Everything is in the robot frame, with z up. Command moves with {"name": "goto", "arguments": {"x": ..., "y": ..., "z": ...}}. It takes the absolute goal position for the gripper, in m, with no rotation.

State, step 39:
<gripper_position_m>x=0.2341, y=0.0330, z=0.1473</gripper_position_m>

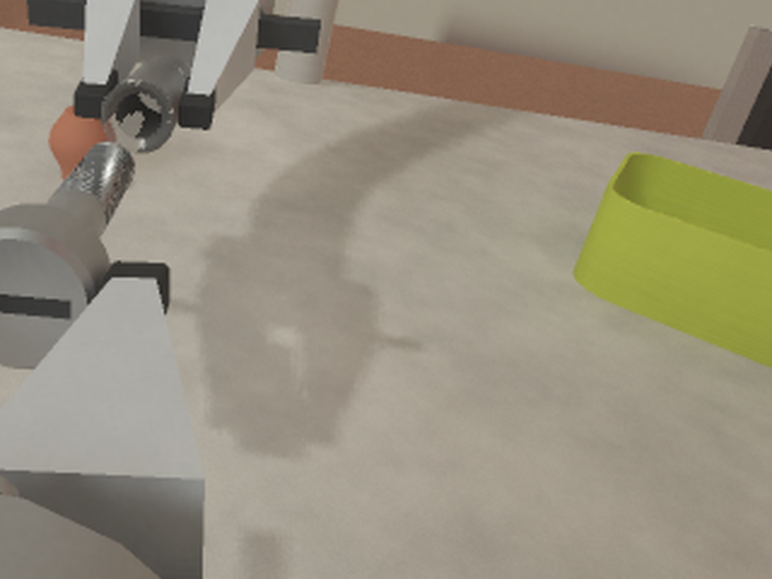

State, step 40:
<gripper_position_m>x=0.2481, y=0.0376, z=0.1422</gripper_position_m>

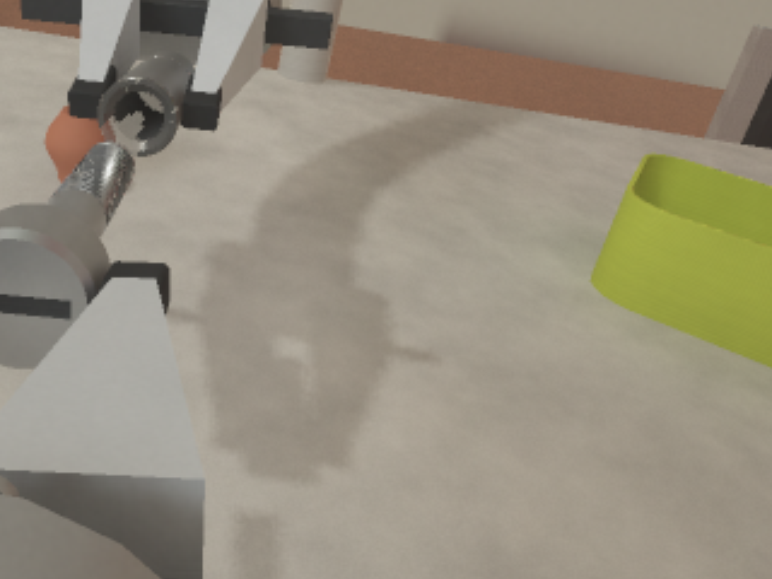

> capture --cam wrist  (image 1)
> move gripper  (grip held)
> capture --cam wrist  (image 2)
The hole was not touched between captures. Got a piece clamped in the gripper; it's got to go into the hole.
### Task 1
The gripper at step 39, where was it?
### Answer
x=0.2341, y=0.0330, z=0.1473
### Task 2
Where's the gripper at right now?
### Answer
x=0.2481, y=0.0376, z=0.1422
